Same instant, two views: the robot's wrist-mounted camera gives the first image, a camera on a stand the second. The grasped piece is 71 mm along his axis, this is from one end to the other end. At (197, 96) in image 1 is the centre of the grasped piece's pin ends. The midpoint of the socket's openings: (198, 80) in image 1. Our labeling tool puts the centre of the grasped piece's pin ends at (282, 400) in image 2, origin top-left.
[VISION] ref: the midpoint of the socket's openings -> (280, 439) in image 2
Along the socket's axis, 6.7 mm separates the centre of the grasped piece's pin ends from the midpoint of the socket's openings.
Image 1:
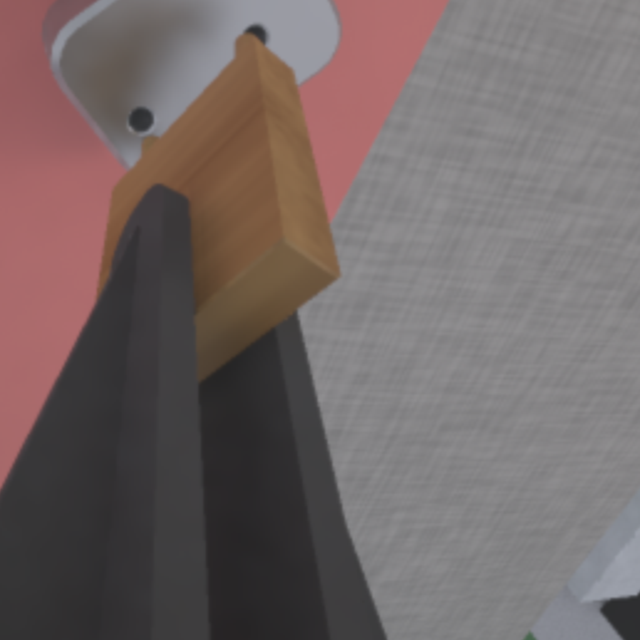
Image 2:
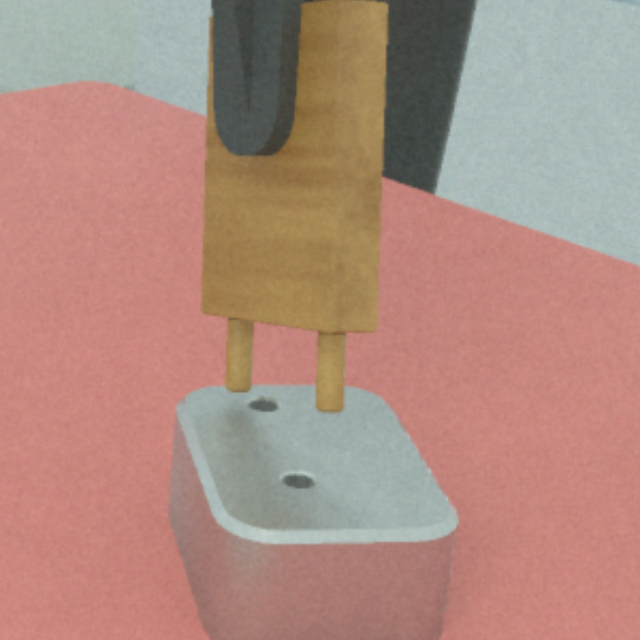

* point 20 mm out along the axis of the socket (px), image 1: (225, 111)
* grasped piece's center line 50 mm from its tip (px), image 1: (197, 248)
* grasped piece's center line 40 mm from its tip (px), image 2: (288, 182)
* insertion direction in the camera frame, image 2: [-0.08, 0.93, 0.35]
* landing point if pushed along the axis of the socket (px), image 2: (278, 434)
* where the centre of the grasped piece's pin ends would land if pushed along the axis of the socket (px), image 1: (189, 86)
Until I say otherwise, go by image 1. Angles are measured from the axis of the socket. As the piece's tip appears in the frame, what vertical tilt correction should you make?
Tip tilted down
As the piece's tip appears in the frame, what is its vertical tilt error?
Tip tilted up
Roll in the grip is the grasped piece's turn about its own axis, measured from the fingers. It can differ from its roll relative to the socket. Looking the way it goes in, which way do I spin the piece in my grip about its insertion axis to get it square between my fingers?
Counterclockwise
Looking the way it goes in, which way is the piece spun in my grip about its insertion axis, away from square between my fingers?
Clockwise
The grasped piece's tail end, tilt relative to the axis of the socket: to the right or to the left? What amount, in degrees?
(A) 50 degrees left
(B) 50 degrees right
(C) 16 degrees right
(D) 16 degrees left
D
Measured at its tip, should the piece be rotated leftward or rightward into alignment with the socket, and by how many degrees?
Leftward, 16°
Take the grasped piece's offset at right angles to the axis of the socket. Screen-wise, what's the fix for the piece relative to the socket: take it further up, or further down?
Take it further up on the screen.
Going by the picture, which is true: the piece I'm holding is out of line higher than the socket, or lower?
lower
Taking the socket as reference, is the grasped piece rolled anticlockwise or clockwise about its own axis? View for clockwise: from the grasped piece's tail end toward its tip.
anticlockwise
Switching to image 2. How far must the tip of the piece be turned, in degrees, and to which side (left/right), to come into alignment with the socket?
4 degrees, left
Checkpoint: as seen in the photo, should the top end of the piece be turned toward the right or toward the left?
right
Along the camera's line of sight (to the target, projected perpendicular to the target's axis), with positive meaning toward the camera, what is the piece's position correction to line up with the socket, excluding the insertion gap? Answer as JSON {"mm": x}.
{"mm": 2}
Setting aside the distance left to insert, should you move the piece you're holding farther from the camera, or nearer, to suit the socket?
Nearer
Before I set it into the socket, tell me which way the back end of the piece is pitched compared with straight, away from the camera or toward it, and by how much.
Away from the camera by 18°
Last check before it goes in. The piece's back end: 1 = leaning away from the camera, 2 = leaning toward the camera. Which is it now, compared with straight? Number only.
1
